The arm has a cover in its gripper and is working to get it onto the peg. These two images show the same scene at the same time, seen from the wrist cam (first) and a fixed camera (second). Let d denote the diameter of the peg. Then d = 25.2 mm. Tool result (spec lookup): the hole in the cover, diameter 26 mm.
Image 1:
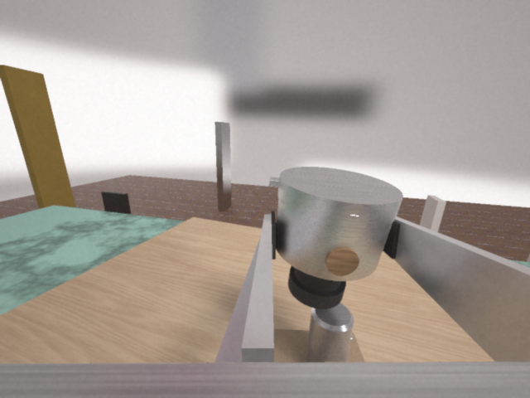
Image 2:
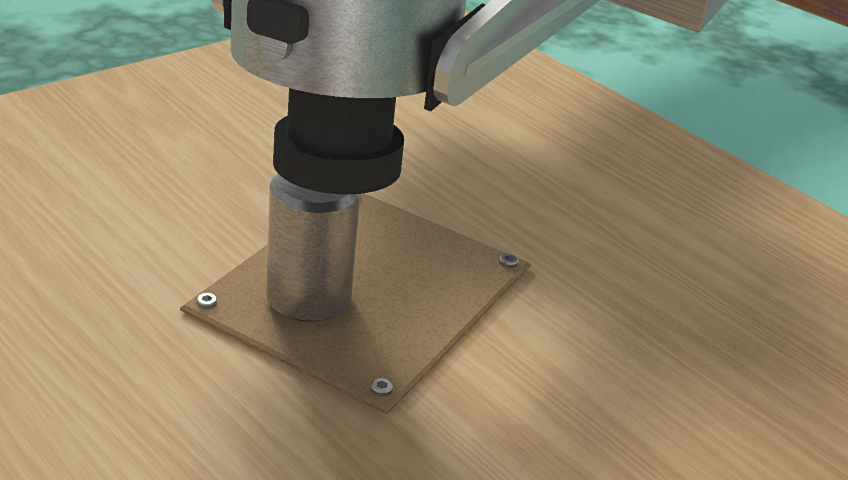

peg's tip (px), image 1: (332, 311)
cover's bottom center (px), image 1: (314, 287)
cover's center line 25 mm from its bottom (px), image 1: (322, 253)
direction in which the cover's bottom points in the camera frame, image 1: [-0.09, 0.91, 0.39]
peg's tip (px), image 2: (315, 181)
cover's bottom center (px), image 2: (337, 166)
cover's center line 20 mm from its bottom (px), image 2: (342, 95)
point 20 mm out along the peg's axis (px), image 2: (319, 117)
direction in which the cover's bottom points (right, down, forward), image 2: [-0.10, 0.88, 0.47]
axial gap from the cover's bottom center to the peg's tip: 0.0121 m
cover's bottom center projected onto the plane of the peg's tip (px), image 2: (334, 205)
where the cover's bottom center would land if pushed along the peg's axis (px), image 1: (313, 303)
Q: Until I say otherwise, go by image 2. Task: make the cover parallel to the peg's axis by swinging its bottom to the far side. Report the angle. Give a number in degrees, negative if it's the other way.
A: 6
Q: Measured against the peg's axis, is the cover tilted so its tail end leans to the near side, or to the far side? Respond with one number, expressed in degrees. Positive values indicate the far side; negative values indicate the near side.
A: 6
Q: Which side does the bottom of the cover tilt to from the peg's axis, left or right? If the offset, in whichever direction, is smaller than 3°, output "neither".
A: neither
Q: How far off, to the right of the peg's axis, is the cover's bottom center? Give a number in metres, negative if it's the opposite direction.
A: 0.0055
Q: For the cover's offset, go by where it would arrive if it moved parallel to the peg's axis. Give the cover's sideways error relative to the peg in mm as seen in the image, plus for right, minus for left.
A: +5.5 mm
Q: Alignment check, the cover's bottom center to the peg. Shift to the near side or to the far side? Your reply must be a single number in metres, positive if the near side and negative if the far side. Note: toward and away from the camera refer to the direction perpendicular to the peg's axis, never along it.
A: -0.0113
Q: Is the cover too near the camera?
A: Yes
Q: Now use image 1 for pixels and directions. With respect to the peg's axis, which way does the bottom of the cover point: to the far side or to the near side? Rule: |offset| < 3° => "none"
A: far side
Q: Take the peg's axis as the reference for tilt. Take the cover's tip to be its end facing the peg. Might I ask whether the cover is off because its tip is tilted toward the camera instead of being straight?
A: No
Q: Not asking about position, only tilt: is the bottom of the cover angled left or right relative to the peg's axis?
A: left
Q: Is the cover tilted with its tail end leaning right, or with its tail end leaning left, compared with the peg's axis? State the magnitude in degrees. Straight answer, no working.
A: 5° right
